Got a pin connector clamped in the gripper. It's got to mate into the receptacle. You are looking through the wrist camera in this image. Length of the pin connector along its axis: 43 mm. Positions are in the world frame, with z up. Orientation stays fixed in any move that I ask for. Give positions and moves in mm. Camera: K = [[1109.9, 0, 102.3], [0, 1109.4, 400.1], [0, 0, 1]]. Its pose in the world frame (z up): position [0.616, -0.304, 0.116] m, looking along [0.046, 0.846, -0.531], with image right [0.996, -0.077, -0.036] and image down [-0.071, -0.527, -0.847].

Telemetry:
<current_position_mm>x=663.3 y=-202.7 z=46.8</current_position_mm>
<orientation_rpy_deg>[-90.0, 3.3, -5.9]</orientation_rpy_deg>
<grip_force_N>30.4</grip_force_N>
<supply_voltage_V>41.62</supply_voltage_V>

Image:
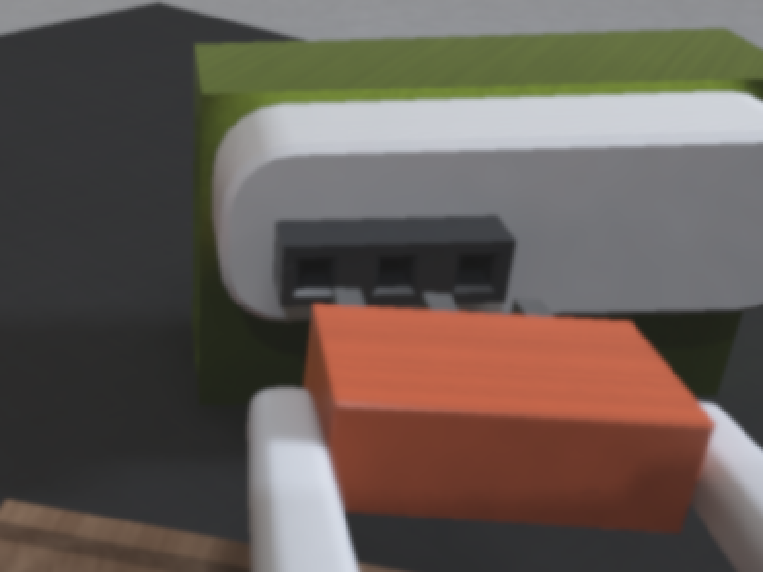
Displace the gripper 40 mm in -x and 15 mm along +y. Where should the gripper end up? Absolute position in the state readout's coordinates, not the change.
x=623.3 y=-187.7 z=46.8

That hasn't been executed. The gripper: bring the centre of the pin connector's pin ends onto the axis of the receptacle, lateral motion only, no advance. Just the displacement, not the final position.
x=-1.5 y=0.1 z=-3.6
